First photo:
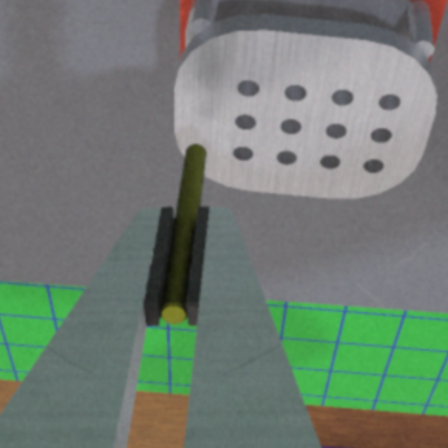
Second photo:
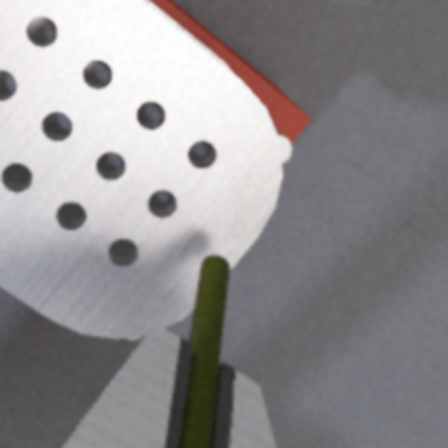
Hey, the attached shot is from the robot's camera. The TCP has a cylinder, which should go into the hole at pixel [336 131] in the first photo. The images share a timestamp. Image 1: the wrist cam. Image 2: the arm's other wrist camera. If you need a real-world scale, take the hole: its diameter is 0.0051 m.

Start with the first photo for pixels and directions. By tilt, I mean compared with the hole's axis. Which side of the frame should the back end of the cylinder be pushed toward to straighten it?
Left

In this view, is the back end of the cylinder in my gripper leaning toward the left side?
No

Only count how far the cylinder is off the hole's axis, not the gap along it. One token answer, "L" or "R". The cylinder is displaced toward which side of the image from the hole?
L

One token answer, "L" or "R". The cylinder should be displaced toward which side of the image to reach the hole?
R

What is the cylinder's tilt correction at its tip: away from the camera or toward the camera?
The tip needs 16.1° toward the camera.

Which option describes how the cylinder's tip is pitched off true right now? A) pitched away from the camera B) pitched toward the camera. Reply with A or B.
A

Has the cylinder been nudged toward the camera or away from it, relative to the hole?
Toward it

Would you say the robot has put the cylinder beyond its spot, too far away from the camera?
No

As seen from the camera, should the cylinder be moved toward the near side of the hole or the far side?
far
